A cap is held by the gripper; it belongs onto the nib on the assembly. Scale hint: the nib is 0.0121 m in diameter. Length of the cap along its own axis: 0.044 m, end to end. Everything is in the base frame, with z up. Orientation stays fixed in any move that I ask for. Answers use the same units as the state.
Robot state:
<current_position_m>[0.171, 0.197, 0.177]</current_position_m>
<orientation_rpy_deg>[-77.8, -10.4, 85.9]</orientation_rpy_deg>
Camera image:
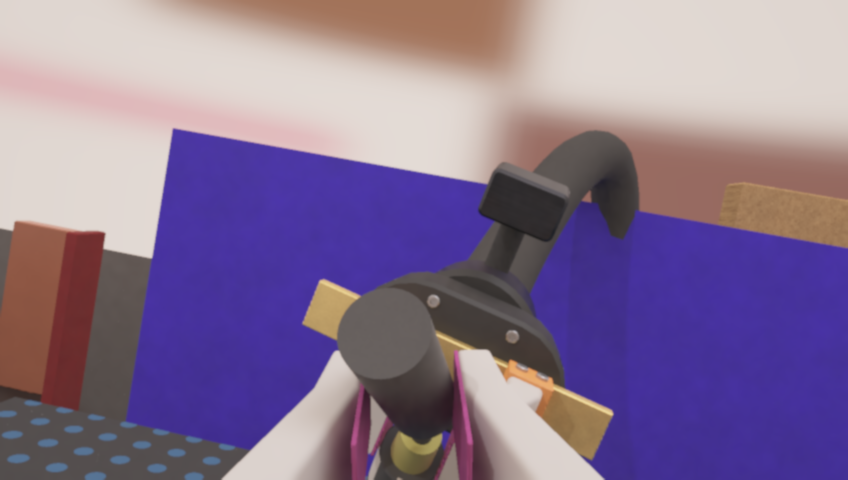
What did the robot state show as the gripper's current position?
[0.171, 0.197, 0.177]
